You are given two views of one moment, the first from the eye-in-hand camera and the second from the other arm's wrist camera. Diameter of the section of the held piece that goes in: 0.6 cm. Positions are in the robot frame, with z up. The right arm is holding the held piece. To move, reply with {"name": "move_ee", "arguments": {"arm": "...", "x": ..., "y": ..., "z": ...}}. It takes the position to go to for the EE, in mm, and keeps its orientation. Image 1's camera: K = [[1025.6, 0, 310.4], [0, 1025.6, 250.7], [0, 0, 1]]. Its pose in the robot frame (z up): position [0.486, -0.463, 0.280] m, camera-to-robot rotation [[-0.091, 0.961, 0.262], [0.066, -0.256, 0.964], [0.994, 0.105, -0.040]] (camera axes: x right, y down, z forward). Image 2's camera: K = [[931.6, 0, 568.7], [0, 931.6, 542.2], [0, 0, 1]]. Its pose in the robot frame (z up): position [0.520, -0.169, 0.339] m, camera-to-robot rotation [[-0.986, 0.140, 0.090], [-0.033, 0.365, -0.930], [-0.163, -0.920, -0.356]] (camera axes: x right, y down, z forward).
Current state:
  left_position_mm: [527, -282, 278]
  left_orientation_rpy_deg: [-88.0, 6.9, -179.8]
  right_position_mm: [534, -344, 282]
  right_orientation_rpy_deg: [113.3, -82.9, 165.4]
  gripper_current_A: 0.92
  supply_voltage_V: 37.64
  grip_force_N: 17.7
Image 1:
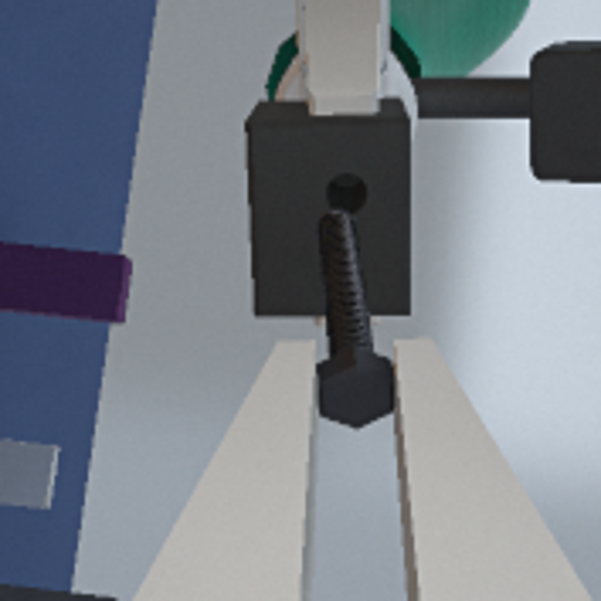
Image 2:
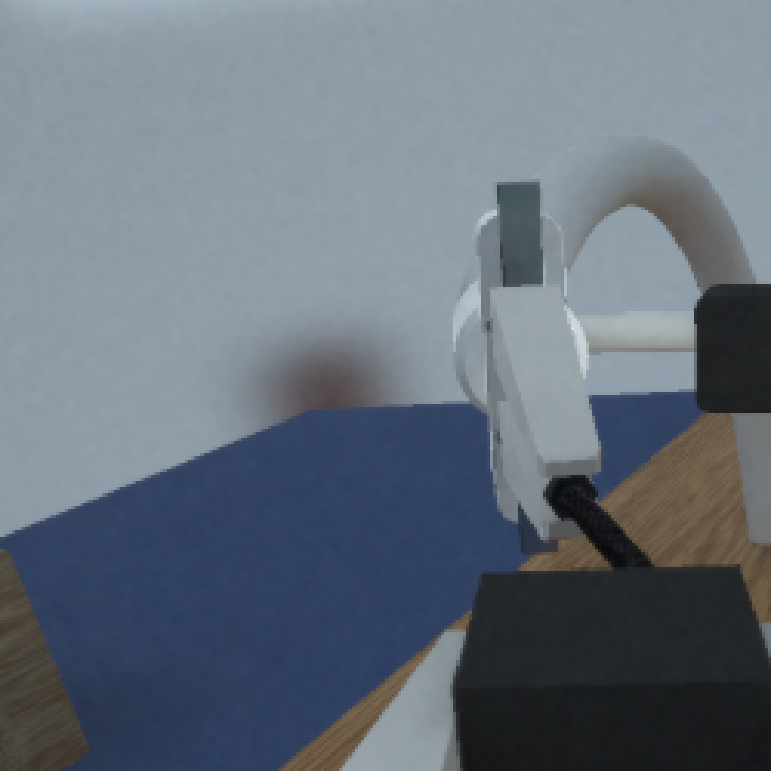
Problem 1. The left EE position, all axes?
[527, -282, 278]
